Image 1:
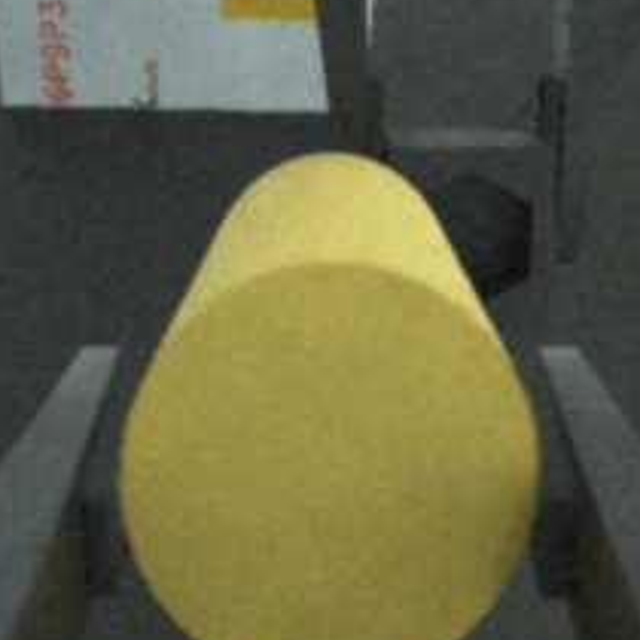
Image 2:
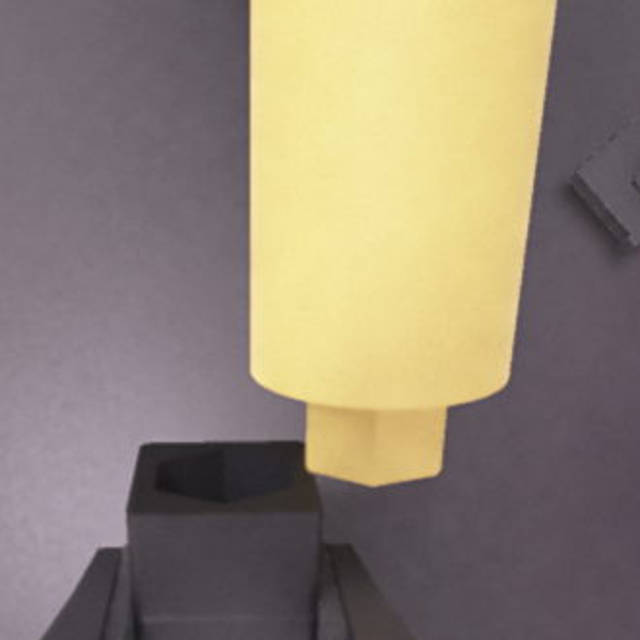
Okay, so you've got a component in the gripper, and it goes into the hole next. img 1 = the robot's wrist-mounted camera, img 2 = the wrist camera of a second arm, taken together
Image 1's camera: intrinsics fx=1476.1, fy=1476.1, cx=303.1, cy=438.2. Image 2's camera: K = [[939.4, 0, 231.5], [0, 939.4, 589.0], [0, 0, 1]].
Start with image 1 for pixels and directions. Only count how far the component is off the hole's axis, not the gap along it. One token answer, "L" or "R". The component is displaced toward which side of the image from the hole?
L

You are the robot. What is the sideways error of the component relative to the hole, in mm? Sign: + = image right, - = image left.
-14.6 mm

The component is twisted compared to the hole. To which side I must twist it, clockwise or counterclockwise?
Counterclockwise

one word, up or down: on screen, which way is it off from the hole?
down

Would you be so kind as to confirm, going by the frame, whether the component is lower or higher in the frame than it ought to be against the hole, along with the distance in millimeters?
Lower, 2.9 mm
